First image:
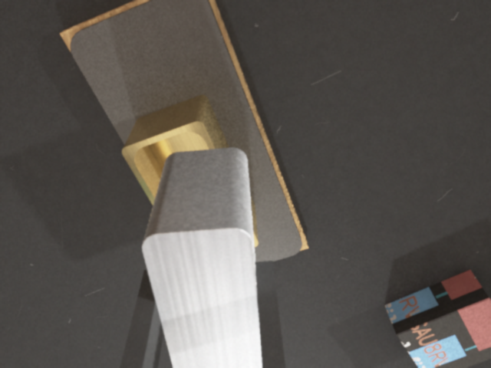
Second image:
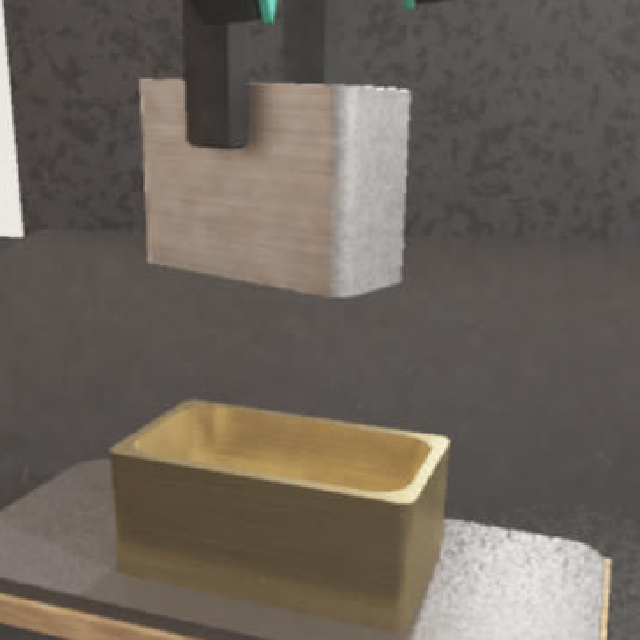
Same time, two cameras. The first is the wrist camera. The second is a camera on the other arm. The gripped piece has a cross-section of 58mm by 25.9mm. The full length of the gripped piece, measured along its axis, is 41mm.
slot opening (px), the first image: [194, 201]
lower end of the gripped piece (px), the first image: [214, 224]
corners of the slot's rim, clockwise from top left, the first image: [127, 152], [198, 127], [253, 243], [192, 261]
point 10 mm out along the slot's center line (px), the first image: [193, 214]
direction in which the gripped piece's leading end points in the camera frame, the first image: [-0.03, -0.53, 0.85]
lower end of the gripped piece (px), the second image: [271, 270]
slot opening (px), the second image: [285, 444]
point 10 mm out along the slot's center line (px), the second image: [285, 402]
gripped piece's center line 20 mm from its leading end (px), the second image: [271, 181]
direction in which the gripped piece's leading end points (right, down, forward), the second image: [-0.04, 0.95, 0.30]
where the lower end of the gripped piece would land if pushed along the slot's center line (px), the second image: [271, 416]
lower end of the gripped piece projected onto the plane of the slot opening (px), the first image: [217, 171]
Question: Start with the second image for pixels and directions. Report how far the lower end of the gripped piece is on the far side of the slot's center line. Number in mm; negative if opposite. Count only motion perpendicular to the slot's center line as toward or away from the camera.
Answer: 17.5
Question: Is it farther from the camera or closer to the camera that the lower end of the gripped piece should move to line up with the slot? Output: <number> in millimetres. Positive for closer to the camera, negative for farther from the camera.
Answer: 17.5
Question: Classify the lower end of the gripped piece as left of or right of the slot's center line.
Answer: left
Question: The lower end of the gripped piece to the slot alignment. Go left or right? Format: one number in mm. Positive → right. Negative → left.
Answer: 3.3
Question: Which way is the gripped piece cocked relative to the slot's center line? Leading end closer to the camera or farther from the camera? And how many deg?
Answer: 0°
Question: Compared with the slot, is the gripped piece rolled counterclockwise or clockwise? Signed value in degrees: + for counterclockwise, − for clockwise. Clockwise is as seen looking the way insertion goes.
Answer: -16
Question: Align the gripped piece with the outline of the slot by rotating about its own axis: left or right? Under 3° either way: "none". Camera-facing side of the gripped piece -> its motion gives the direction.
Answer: right
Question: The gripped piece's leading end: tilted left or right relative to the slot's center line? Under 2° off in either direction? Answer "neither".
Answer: neither
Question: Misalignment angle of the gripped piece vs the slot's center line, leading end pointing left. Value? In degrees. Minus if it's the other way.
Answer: 0
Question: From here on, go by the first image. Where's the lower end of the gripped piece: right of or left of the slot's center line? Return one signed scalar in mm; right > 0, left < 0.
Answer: 8.4
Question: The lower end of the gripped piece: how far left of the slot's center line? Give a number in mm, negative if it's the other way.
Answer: -8.4
